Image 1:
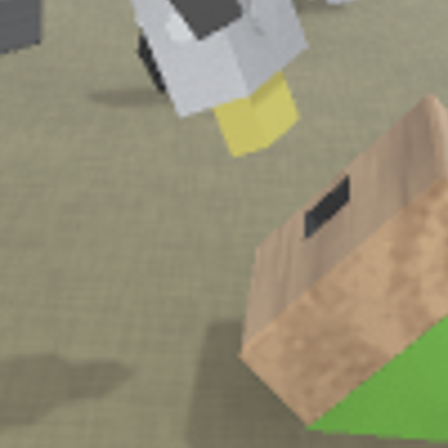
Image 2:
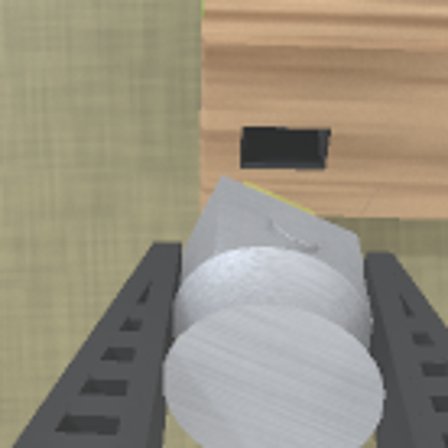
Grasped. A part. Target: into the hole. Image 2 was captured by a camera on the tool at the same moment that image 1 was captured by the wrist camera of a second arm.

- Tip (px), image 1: (266, 138)
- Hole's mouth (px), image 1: (326, 208)
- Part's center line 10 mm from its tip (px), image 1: (245, 84)
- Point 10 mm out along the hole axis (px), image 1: (289, 167)
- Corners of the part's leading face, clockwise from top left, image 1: (234, 157), (264, 130), (298, 120), (268, 147)
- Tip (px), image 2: (269, 212)
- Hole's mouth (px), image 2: (284, 148)
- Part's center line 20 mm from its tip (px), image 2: (270, 271)
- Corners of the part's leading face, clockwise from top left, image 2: (245, 180), (311, 210), (292, 243), (227, 215)
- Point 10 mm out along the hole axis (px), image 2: (286, 187)
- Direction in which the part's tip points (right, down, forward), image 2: [0.03, -0.42, 0.91]
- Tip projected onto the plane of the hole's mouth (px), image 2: (267, 149)
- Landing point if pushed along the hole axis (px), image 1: (326, 203)

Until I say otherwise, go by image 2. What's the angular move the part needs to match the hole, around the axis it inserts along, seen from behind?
23 degrees counterclockwise

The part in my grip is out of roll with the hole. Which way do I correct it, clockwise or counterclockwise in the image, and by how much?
Counterclockwise, by 23°.

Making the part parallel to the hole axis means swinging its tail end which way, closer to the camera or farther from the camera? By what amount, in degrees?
21 degrees farther

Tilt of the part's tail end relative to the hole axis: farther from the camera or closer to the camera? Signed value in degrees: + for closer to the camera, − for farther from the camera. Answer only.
+21

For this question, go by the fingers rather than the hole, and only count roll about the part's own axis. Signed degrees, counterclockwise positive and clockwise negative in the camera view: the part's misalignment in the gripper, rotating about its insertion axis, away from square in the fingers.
-23°

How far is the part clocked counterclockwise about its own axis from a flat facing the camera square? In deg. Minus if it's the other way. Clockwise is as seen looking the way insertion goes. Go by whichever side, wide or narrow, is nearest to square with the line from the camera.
-28

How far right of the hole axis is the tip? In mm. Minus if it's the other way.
-3.1

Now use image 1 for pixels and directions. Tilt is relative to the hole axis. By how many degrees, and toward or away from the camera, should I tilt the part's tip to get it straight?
3 degrees, toward the camera.

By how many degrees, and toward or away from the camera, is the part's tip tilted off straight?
3 degrees, away from the camera.
